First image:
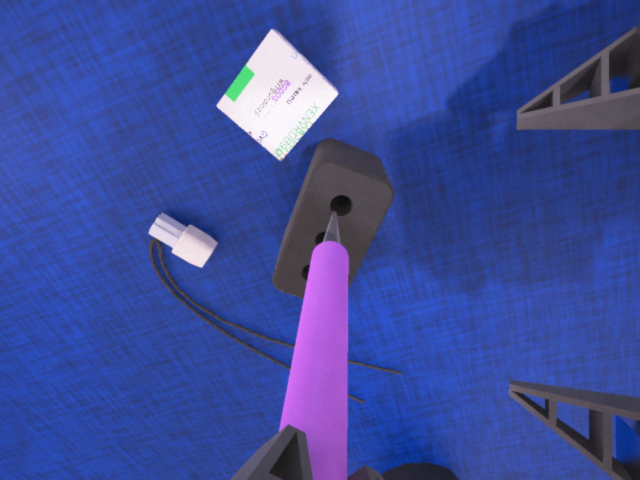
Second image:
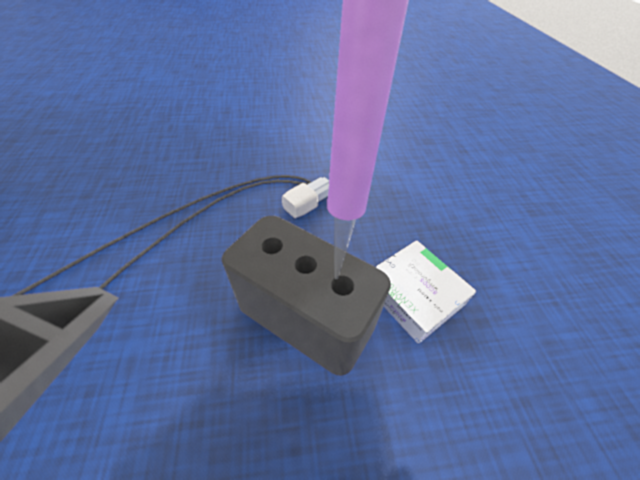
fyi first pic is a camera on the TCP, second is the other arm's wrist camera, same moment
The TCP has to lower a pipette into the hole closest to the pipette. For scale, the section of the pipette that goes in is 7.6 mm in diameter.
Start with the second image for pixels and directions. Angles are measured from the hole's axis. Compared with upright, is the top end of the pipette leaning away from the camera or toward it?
away
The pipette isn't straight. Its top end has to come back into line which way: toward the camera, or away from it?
toward
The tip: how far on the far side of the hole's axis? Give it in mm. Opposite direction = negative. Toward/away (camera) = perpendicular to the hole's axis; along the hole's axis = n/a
2.9
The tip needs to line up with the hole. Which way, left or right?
right
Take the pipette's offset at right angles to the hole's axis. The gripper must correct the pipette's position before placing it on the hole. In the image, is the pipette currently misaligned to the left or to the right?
To the left
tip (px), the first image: (334, 212)
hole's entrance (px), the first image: (341, 205)
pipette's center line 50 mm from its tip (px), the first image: (328, 277)
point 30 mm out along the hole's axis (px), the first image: (343, 238)
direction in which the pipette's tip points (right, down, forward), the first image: [0.07, -0.45, 0.89]
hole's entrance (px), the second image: (342, 285)
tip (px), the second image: (336, 277)
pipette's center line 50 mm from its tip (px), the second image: (351, 173)
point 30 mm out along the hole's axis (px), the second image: (350, 236)
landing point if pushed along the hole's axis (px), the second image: (336, 278)
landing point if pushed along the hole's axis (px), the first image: (334, 212)
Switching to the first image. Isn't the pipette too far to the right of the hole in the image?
No
